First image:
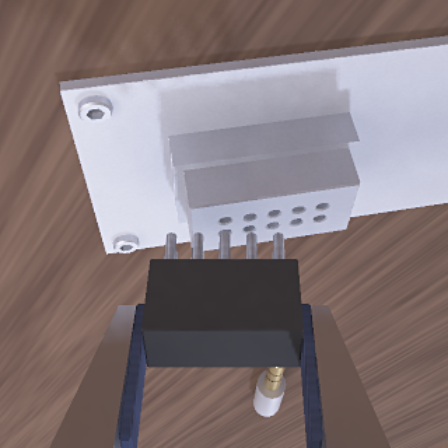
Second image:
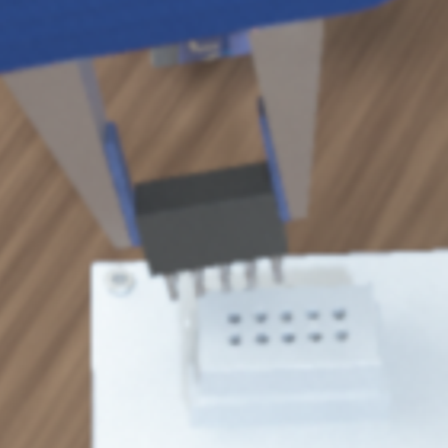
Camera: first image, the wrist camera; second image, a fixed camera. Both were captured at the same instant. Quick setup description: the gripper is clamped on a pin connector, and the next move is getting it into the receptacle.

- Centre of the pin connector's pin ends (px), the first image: (225, 245)
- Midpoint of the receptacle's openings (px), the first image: (273, 220)
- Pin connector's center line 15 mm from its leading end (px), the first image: (223, 310)
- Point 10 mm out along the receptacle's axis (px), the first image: (283, 264)
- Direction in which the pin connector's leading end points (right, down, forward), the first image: [0.00, -0.62, 0.78]
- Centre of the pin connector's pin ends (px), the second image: (226, 281)
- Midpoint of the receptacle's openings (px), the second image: (287, 325)
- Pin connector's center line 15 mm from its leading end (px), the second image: (211, 220)
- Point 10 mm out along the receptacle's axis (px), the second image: (288, 294)
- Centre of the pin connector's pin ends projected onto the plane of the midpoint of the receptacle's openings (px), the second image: (226, 303)
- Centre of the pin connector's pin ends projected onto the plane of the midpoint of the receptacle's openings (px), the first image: (219, 213)

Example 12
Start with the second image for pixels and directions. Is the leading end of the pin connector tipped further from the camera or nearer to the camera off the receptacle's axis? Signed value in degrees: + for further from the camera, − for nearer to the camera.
-13.3

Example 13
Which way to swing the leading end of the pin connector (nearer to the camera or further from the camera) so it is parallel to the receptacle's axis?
Further

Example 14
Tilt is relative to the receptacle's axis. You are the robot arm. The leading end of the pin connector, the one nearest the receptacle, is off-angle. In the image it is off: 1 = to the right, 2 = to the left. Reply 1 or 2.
1

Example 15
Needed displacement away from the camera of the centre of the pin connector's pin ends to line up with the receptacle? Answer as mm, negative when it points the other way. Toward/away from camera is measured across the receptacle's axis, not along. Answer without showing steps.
-5.2

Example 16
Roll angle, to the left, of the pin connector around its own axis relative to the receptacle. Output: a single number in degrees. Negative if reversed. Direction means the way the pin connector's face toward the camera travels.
0.0
